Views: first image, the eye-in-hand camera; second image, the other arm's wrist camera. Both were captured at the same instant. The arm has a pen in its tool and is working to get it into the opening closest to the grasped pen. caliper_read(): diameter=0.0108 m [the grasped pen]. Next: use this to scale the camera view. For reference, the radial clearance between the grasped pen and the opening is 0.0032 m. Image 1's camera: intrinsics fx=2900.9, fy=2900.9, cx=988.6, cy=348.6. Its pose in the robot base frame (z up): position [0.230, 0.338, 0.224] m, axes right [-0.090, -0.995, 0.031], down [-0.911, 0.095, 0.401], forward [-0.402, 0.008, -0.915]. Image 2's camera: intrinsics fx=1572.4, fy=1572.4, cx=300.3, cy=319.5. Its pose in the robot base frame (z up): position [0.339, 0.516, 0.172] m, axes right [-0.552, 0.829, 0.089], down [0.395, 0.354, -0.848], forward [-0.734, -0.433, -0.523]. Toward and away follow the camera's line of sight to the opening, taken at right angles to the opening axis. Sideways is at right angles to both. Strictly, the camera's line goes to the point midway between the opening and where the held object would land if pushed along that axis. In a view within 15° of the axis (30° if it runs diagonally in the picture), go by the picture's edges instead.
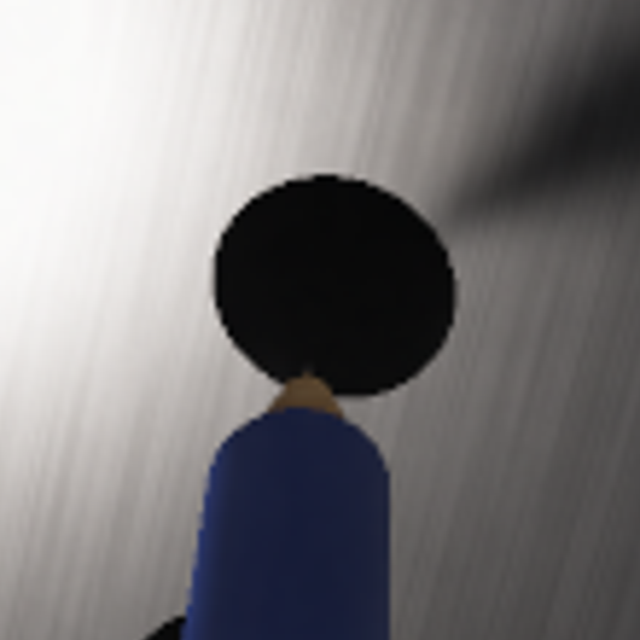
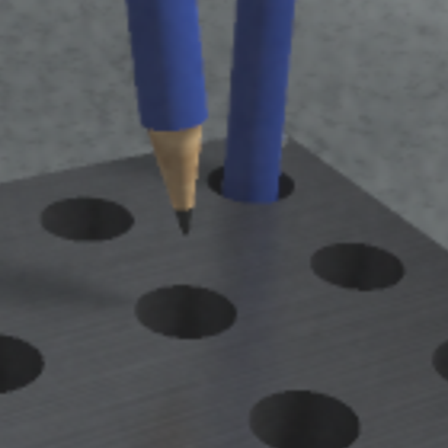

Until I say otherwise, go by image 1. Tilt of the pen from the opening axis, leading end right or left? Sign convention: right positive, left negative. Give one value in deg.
-7

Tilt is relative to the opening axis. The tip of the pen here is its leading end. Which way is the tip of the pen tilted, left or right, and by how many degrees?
Left, 7 degrees

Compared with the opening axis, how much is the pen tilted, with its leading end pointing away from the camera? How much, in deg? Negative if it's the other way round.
6

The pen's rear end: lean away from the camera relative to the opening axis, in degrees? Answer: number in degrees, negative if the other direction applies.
-6

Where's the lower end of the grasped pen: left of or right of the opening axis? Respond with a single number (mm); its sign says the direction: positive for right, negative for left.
0.7
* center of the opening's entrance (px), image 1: [334, 289]
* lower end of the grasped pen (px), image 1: [308, 372]
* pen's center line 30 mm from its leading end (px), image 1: [293, 562]
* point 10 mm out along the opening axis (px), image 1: [308, 346]
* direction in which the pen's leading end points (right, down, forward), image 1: [-0.19, -0.35, 0.92]
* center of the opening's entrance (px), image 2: [185, 311]
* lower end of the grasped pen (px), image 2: [185, 233]
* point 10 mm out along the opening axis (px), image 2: [188, 259]
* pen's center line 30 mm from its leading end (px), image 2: [167, 56]
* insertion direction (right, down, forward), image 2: [-0.09, 0.85, 0.52]
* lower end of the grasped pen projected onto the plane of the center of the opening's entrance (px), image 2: [181, 309]
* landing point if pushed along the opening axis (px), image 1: [346, 288]
